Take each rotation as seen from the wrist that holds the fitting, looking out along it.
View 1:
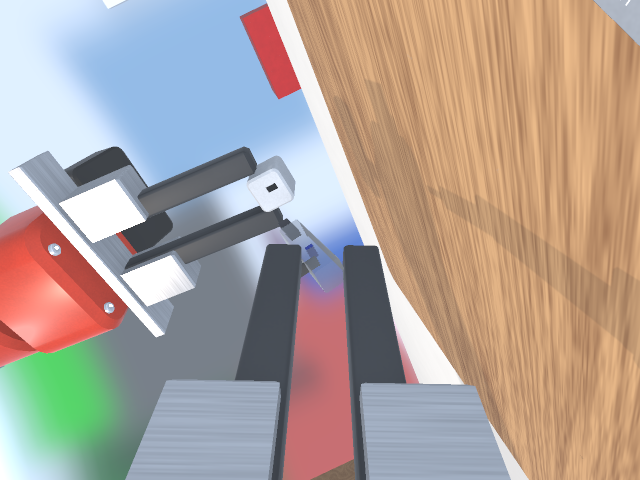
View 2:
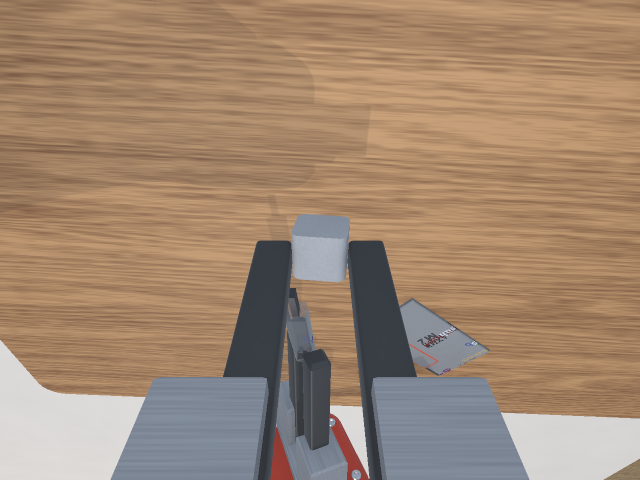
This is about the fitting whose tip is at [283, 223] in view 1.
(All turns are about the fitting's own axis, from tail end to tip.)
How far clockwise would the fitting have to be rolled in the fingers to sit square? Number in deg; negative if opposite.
28
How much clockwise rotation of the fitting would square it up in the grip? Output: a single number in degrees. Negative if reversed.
28
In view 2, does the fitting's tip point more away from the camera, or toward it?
toward
